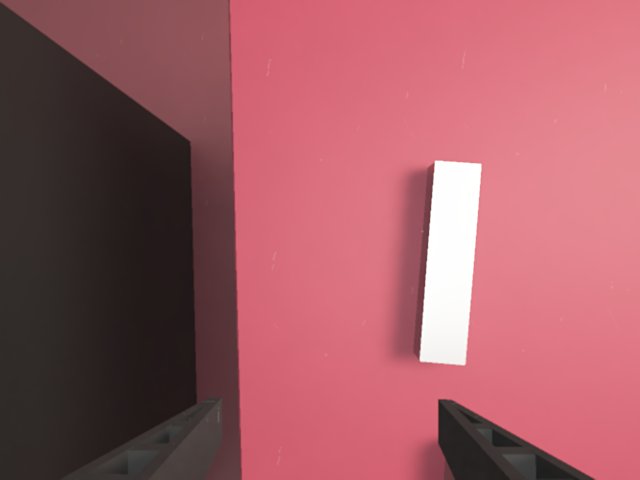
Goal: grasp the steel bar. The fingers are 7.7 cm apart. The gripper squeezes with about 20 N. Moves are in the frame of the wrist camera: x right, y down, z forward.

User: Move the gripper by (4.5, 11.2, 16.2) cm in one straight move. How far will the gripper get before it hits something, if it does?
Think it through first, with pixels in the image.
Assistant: Path of the gripper's tip: (329, 420) to (382, 464)
Height above the table: 18.4 cm to 2.0 cm
Nothing is in the way.
Answer: All the way
